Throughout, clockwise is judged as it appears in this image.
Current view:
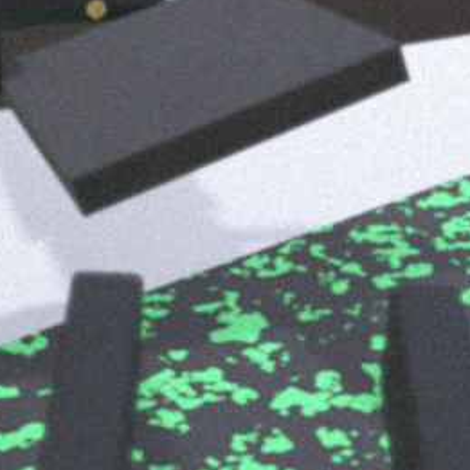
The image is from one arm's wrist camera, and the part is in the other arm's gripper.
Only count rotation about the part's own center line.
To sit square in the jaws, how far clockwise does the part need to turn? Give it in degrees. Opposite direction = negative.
18
